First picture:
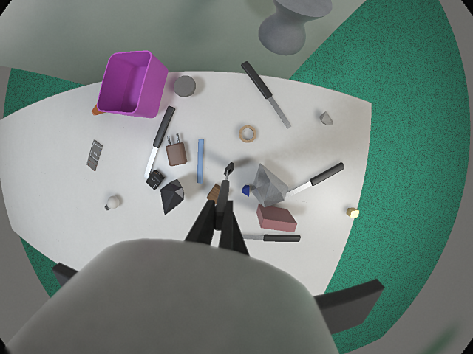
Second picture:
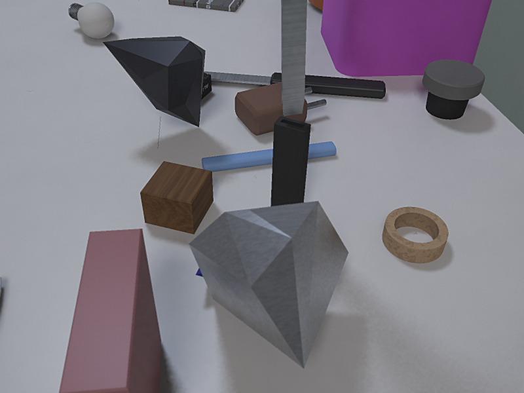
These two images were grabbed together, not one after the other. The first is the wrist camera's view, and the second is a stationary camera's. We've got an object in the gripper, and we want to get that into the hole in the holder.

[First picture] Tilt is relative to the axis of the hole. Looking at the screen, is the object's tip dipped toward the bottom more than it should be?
No

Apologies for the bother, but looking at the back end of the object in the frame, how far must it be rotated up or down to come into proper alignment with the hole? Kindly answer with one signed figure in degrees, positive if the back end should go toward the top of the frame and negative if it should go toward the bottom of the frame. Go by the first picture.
+3°

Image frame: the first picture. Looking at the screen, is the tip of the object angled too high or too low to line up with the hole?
Too high

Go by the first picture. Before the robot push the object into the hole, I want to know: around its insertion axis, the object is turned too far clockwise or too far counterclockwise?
Too far counterclockwise

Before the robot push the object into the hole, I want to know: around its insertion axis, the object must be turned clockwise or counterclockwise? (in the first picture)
Clockwise

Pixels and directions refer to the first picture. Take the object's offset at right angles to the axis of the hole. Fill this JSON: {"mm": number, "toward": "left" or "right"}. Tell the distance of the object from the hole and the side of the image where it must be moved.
{"mm": 1.5, "toward": "right"}

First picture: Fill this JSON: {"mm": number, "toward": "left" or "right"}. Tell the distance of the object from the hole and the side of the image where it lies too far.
{"mm": 1.5, "toward": "left"}
